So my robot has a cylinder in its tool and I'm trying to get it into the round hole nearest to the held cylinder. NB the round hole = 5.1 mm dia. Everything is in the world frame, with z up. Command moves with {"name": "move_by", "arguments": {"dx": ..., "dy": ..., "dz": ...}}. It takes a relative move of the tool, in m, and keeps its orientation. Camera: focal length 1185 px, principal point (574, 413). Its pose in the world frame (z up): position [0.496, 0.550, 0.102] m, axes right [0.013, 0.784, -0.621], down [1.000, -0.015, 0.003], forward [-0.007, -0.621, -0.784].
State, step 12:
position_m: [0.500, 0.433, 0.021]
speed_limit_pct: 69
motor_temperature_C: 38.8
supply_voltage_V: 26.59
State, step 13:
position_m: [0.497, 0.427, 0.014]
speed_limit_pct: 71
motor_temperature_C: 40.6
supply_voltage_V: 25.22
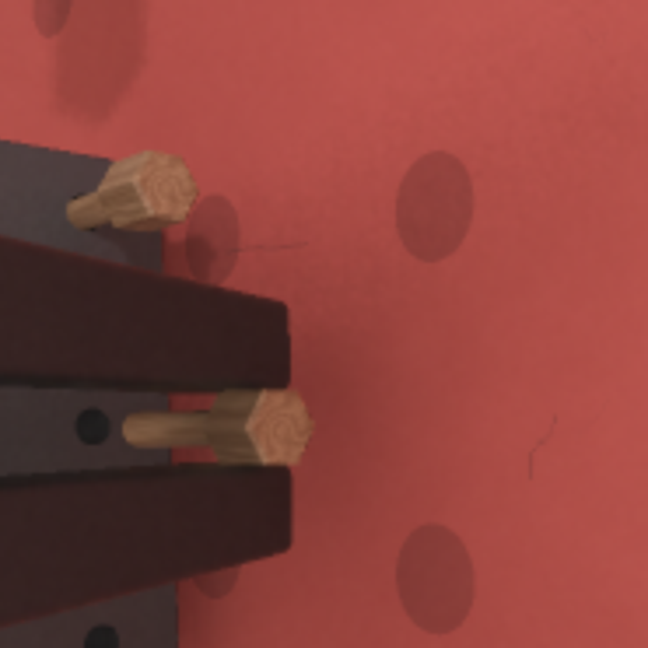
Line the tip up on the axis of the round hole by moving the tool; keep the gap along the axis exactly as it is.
{"name": "move_by", "arguments": {"dx": -0.001, "dy": 0.000, "dz": -0.001}}
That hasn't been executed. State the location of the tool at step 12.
[0.500, 0.433, 0.021]
